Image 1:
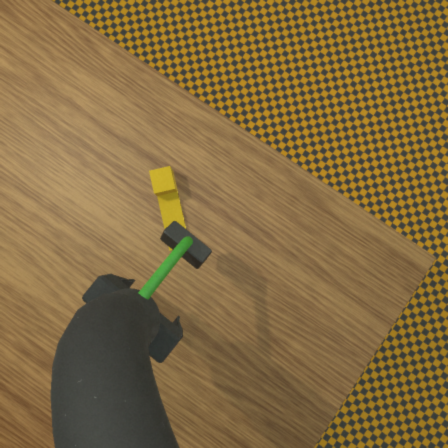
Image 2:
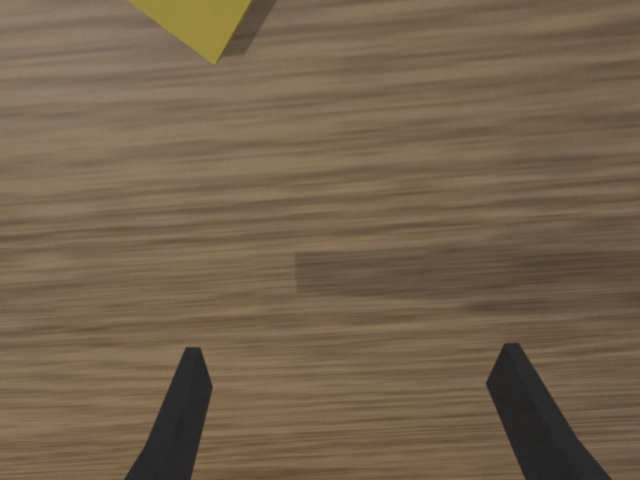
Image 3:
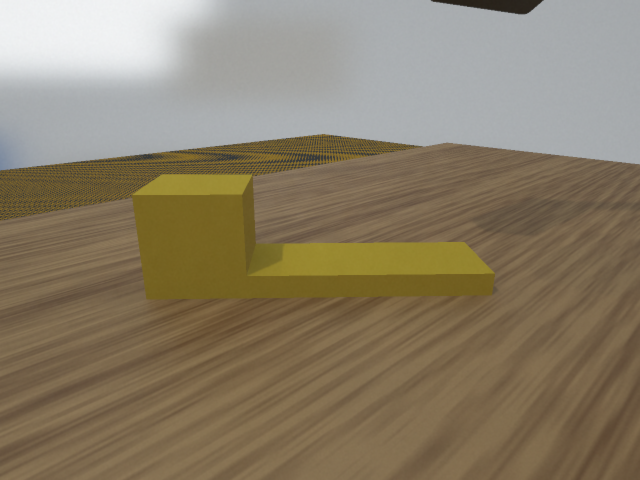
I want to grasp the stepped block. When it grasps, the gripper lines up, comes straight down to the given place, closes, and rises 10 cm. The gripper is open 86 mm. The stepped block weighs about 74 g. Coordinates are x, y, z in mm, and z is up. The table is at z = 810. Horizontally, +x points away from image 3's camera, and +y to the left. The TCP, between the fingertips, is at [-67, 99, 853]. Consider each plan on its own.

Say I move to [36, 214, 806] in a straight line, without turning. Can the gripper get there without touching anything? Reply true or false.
false

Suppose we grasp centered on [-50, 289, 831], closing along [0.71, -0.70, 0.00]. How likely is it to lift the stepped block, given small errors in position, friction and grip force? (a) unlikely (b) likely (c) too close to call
a

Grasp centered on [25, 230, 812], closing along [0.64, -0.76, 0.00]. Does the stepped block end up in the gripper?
No.

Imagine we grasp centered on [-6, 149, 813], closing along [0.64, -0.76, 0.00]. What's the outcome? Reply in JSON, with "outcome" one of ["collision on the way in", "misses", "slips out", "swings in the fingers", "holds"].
{"outcome": "collision on the way in"}

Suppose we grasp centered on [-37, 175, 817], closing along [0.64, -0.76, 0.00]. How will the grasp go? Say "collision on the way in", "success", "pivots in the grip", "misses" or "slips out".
slips out

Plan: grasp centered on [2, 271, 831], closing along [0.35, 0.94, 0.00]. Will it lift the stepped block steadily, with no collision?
No

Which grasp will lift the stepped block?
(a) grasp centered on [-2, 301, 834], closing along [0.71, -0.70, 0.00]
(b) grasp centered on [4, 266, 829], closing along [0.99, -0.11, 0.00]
(b)
